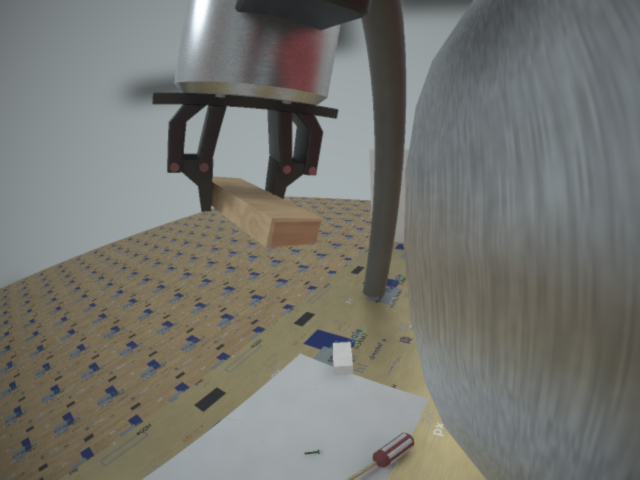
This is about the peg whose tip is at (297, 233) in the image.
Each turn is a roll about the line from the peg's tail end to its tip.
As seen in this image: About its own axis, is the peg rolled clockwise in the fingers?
Yes
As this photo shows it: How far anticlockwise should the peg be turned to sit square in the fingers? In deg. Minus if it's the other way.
7
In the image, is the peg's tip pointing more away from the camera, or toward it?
Toward
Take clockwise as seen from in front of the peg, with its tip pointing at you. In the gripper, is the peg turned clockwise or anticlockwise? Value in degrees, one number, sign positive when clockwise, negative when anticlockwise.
7
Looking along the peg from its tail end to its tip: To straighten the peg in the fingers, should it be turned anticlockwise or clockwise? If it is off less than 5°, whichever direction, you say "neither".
Clockwise
